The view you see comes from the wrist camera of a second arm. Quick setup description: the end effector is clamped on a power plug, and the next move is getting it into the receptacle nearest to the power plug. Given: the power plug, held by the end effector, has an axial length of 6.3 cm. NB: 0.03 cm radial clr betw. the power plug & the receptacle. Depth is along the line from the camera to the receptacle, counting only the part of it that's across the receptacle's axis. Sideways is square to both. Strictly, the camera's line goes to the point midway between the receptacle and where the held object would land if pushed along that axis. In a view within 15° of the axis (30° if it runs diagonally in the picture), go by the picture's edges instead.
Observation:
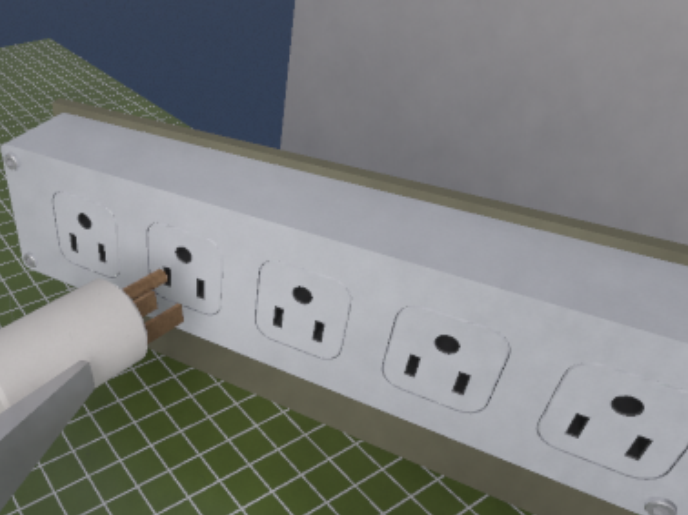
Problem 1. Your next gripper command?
Swing the power plug's tail end 13 degrees toward the bottom of the picture and 10 degrees toward the viewer, pivoting on its tip. Twist it 10 degrees clockwise, as seen from its tail end. Shift the power plug 1 mm toward the top of the picture and 1 mm toward the viewer. Then push it straight in.
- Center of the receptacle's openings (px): x=183, y=270
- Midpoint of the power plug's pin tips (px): x=166, y=291
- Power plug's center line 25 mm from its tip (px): x=101, y=328
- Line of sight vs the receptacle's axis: 46 degrees
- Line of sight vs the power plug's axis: 60 degrees
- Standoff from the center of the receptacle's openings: 11 mm
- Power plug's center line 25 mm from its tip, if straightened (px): x=118, y=338
